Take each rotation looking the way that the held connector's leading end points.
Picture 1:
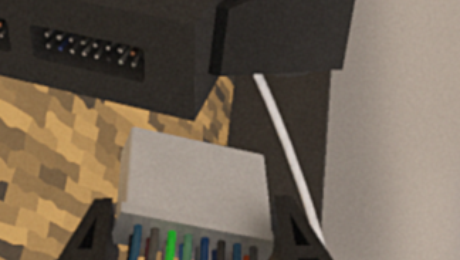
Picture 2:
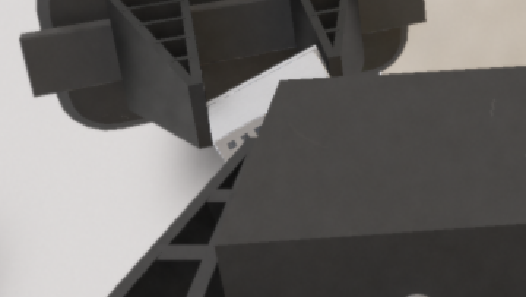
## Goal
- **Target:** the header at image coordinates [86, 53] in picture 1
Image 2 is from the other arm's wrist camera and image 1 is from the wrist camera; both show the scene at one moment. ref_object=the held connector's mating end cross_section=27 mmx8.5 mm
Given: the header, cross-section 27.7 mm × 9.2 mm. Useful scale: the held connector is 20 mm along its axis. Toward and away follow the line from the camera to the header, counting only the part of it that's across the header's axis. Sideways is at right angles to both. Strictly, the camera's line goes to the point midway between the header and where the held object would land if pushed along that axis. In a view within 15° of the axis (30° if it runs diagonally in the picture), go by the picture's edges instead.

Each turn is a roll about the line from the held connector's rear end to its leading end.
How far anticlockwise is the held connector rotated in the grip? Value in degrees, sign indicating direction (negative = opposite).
-19
